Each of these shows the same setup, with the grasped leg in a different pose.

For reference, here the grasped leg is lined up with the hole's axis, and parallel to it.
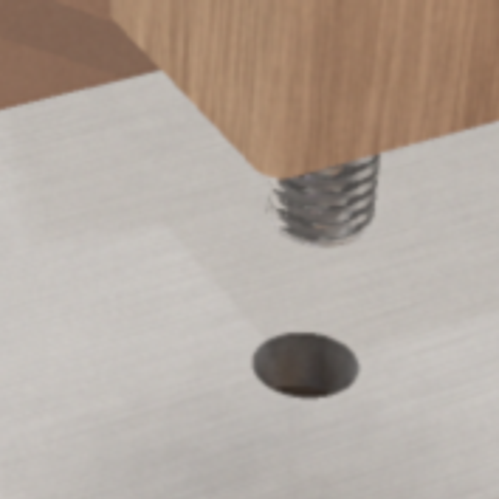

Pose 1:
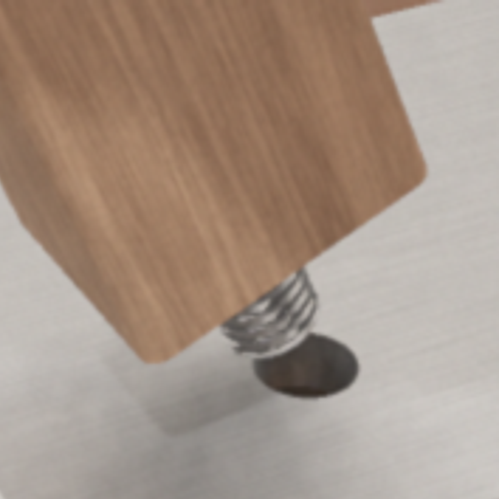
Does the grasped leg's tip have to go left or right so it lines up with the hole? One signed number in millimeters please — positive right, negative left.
+3.5
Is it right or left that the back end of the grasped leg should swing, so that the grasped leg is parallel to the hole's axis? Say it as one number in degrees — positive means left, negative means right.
-22.0
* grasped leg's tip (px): (272,322)
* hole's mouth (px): (305,364)
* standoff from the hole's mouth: 3.9 mm

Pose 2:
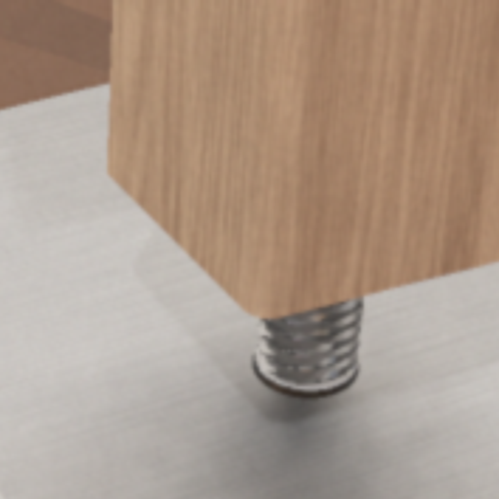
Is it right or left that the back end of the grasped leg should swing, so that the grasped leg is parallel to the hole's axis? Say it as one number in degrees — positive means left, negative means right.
-0.4
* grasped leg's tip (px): (305,363)
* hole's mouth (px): (305,364)
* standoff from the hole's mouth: 2.2 mm

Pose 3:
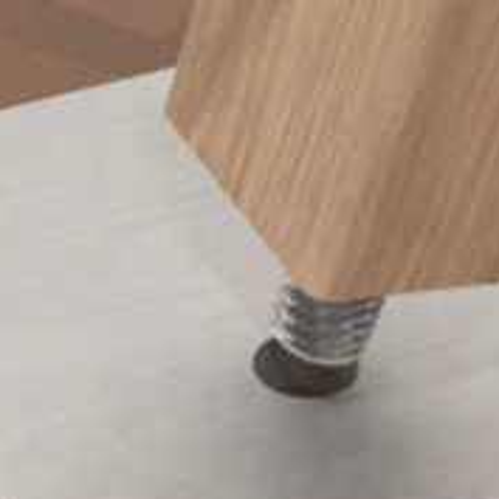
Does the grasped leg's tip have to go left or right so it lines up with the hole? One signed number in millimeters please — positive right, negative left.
-0.9
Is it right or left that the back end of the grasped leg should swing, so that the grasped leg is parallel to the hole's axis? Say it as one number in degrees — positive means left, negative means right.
+11.9
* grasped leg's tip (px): (317,335)
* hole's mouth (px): (305,364)
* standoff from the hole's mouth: 2.5 mm

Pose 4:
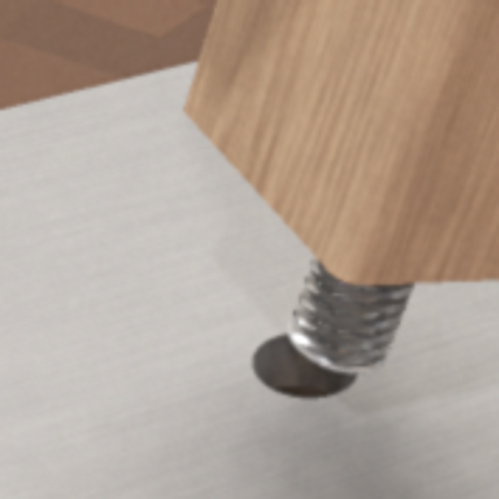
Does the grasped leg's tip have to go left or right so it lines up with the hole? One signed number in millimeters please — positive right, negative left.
-2.7
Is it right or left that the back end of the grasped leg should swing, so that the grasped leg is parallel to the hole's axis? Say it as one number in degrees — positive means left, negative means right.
+12.7
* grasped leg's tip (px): (336,345)
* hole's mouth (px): (305,364)
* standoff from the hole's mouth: 4.9 mm

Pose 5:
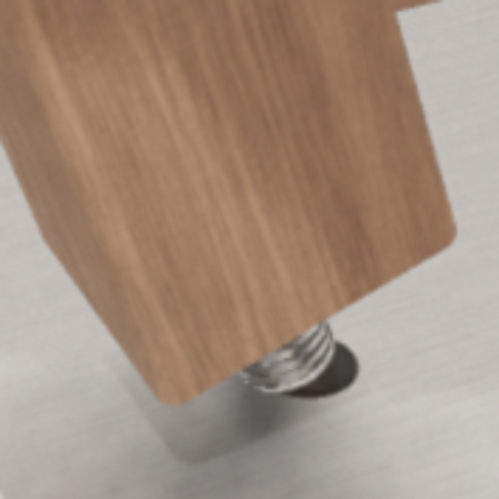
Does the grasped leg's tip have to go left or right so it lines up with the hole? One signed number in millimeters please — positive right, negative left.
+2.0
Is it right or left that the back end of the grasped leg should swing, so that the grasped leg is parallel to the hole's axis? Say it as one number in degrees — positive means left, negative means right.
-17.7
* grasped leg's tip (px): (285,355)
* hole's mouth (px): (305,364)
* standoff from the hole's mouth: 1.8 mm

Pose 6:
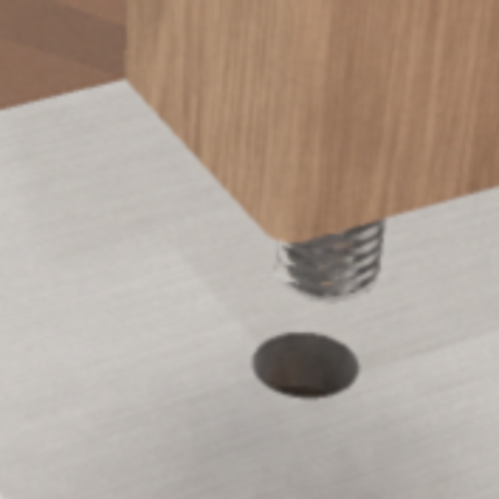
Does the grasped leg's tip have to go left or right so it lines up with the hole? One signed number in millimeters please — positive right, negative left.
-1.1
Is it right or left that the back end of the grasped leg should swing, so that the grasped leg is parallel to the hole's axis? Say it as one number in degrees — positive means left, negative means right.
+0.3
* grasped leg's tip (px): (326,273)
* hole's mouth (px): (305,364)
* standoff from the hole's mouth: 9.8 mm

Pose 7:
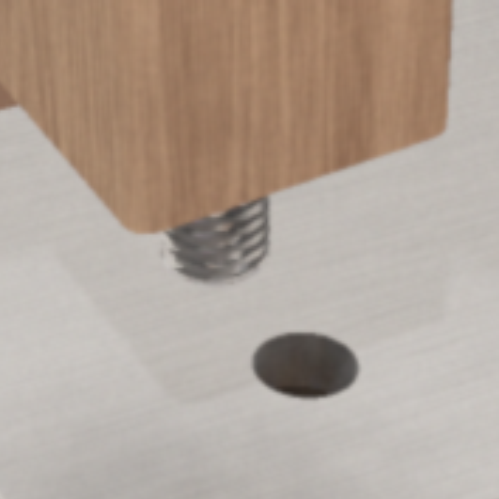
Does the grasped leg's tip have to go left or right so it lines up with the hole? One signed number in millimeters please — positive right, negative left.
+9.1
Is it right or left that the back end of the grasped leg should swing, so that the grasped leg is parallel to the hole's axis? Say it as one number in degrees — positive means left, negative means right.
-3.6
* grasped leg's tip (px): (216,255)
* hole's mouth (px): (305,364)
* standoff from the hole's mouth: 14.7 mm
